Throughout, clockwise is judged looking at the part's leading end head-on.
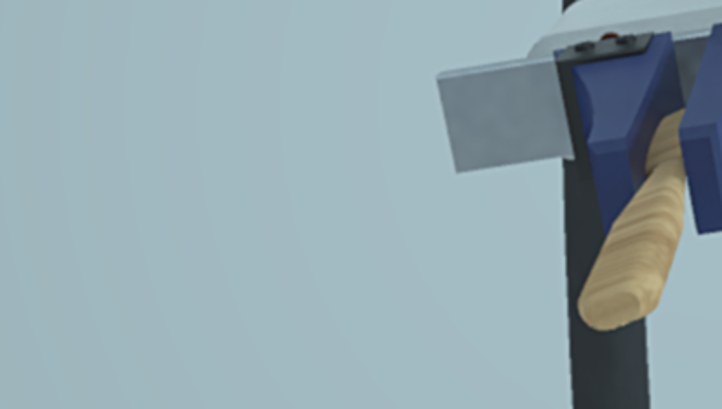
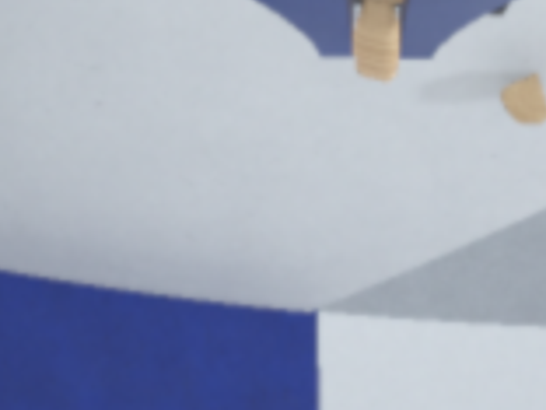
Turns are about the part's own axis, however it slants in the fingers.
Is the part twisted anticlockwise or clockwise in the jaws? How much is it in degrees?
anticlockwise, 13°

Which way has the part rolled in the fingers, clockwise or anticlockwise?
anticlockwise
